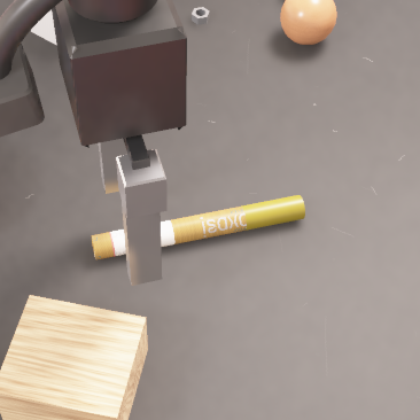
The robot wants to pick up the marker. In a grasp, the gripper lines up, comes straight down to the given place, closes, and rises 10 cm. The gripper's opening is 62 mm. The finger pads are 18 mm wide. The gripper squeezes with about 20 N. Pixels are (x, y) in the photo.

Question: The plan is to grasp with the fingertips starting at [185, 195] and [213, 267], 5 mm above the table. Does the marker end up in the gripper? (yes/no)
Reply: yes
